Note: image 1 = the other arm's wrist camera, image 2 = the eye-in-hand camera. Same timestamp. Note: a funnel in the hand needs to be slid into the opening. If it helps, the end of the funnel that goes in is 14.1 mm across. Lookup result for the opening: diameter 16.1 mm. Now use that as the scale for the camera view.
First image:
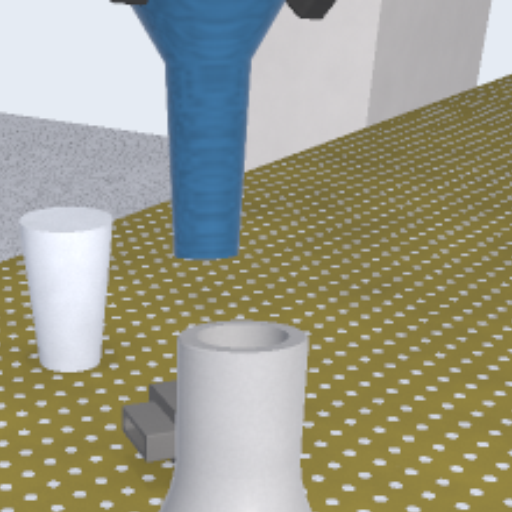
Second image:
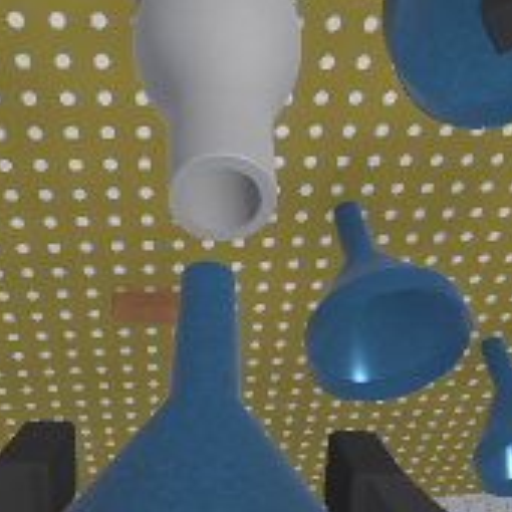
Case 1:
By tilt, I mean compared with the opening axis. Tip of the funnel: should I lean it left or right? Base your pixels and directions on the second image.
Left.
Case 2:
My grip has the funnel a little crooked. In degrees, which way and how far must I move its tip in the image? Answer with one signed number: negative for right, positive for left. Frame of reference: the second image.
2°
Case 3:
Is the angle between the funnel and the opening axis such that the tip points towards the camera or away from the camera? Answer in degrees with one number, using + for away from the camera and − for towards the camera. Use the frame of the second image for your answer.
-2
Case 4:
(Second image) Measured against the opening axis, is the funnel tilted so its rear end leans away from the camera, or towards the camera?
away
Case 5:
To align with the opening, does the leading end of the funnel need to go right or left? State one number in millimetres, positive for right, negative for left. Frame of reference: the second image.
3.3
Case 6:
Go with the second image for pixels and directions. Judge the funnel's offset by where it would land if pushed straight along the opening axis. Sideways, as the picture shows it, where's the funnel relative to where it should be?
Too far left
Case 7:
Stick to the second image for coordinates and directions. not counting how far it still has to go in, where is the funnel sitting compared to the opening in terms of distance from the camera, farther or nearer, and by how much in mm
farther, 9.4 mm
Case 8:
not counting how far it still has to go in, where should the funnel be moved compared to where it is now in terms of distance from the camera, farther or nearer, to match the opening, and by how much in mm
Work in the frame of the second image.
nearer, 9.4 mm
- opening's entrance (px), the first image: (242, 335)
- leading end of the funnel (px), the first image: (206, 255)
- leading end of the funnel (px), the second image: (208, 279)
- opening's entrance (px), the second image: (222, 201)
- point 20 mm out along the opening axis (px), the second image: (224, 275)
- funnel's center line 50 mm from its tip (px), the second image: (200, 501)
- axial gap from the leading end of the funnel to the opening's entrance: 12.3 mm
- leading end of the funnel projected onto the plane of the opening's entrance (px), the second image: (207, 236)
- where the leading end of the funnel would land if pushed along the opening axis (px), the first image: (204, 325)
